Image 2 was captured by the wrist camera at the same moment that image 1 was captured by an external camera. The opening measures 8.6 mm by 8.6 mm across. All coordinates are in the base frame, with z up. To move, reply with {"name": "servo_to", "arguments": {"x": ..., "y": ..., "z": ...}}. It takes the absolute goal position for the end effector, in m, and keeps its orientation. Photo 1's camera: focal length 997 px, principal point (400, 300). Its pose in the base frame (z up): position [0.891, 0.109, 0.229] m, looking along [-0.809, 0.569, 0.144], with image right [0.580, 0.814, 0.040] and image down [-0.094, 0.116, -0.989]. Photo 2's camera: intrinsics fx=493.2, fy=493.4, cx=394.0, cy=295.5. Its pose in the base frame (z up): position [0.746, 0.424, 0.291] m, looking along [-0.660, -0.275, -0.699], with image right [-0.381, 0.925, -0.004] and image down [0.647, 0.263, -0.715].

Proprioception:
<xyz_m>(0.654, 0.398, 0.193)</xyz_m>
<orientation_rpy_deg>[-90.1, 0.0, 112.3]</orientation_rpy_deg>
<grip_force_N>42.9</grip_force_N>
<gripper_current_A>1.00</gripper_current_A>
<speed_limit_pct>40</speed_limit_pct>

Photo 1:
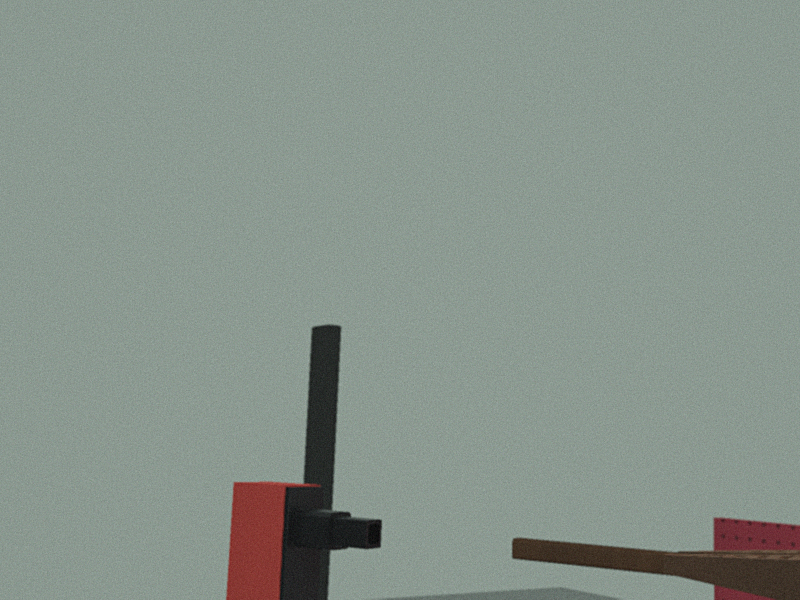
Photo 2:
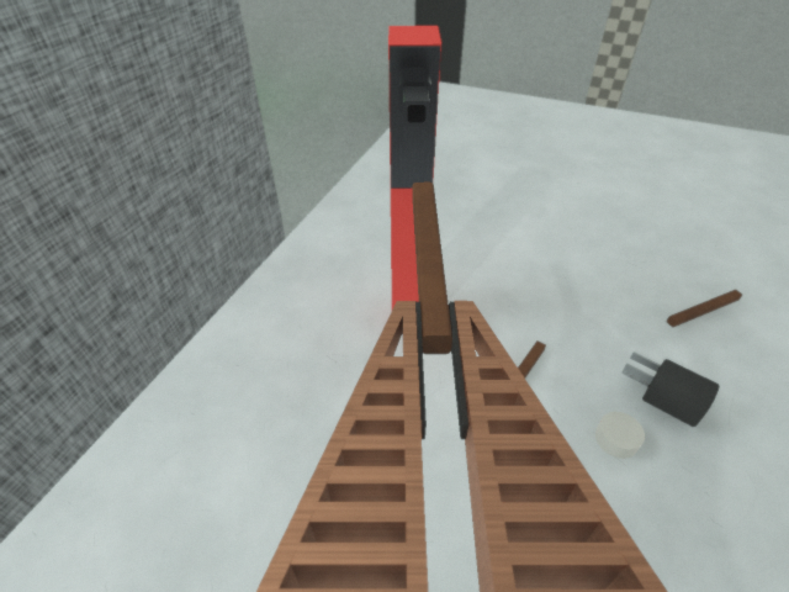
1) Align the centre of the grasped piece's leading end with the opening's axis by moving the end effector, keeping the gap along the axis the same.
{"name": "servo_to", "arguments": {"x": 0.654, "y": 0.398, "z": 0.193}}

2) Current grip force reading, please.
42.9 N
